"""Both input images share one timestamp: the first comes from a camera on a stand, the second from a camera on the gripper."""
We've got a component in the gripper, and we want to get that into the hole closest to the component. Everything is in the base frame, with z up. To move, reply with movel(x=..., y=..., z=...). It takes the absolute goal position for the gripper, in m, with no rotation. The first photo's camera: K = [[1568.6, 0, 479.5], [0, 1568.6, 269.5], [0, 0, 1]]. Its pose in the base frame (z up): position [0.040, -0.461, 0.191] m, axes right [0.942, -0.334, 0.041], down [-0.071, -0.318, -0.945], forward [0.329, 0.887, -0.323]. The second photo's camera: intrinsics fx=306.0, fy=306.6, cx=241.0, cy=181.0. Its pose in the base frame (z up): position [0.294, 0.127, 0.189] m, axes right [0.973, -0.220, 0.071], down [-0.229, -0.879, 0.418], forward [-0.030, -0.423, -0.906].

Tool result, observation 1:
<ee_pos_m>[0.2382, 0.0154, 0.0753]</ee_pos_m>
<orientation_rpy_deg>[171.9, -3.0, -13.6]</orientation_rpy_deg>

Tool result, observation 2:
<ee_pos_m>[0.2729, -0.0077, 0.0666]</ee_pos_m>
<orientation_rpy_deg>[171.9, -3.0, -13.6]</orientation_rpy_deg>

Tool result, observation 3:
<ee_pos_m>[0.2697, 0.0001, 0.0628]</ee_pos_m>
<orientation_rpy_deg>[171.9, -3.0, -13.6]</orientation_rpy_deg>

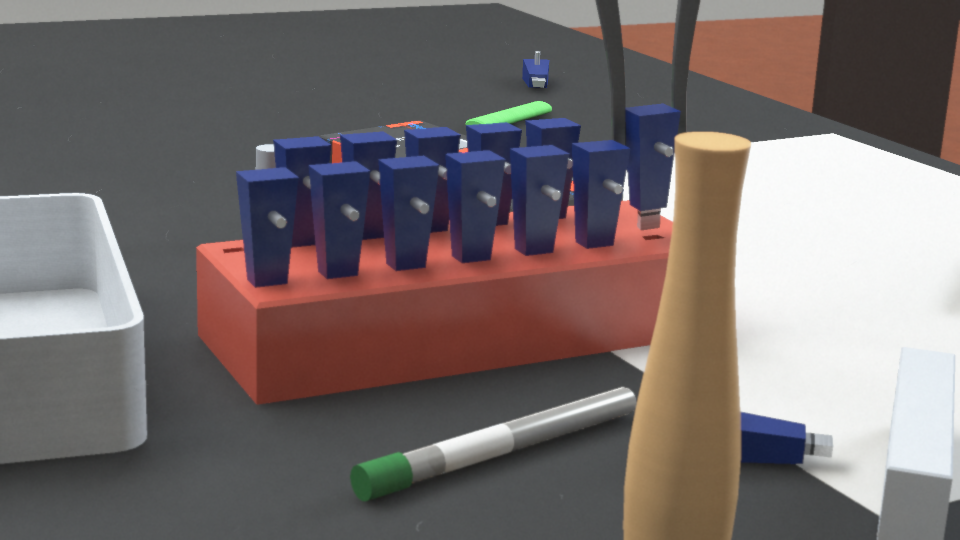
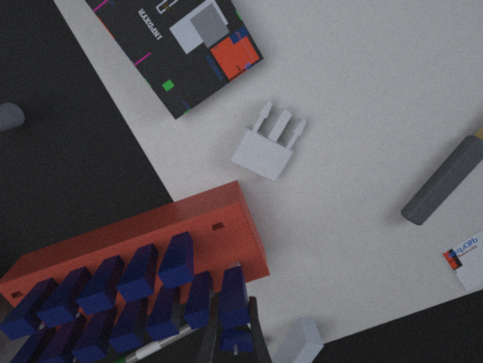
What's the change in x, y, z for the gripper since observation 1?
[0.0315, -0.0153, -0.0125]
